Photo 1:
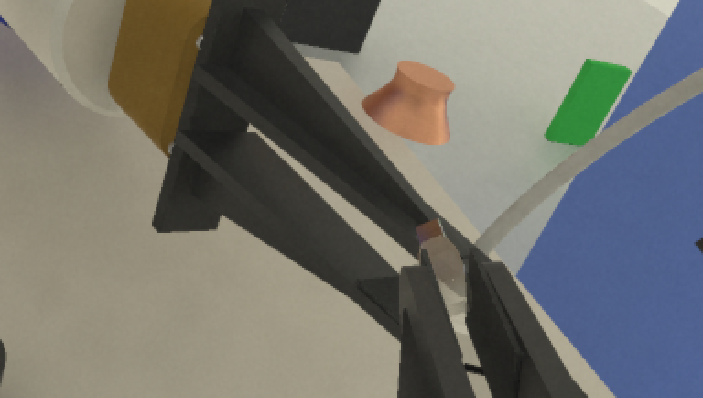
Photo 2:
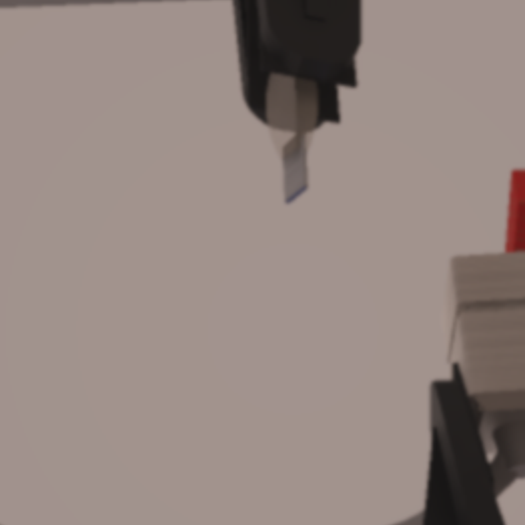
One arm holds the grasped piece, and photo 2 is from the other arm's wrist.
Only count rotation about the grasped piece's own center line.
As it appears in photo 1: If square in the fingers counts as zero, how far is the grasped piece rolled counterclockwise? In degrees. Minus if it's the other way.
22

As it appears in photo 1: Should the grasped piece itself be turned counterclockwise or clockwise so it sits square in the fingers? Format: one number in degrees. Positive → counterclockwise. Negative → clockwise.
-22
